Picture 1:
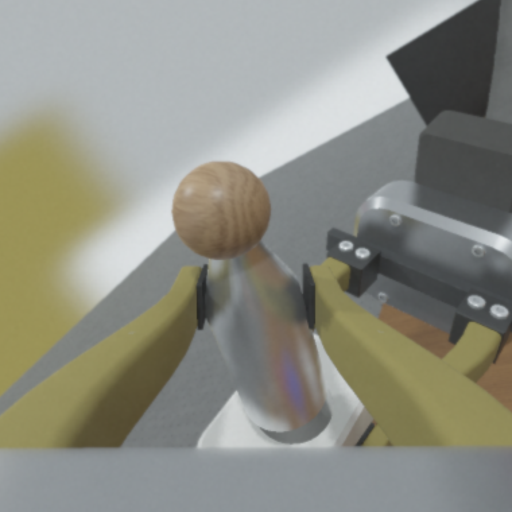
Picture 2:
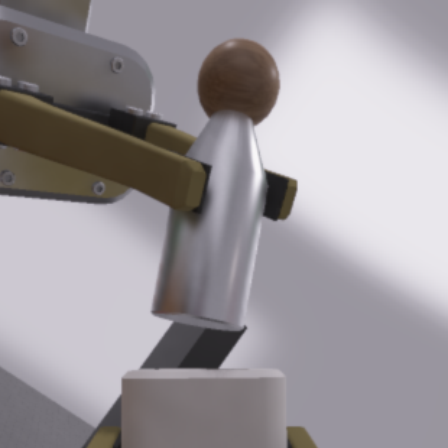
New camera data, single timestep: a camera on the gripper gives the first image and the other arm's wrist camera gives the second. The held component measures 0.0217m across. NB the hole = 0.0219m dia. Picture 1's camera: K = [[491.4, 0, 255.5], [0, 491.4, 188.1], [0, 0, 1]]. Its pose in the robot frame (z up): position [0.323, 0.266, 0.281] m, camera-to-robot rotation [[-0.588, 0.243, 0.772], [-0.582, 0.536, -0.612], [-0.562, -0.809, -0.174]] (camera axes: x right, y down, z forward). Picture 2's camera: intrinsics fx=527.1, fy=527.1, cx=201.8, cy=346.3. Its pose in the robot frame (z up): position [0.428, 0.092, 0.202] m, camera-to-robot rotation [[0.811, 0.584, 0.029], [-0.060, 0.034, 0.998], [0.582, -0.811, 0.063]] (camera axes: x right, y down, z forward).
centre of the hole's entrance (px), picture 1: [292, 403]
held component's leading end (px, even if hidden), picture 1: [285, 392]
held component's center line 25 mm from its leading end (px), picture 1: [260, 322]
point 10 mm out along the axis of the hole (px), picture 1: [290, 382]
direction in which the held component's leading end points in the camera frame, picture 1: [0.25, 0.84, 0.49]
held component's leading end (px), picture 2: [196, 322]
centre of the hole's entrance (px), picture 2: [200, 369]
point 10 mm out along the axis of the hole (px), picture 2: [200, 324]
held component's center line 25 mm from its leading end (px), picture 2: [215, 216]
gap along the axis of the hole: 1.07 cm
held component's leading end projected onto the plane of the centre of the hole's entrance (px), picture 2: [196, 369]
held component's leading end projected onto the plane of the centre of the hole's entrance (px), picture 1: [288, 414]
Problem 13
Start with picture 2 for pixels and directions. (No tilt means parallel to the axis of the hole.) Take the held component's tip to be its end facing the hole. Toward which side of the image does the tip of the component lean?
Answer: Left
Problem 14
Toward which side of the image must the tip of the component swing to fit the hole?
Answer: Right
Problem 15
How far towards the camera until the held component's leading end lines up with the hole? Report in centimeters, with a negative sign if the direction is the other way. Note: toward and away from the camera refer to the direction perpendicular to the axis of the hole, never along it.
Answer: +0.33
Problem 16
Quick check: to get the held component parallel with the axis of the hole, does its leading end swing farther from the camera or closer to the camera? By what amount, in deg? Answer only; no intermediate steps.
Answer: 0°
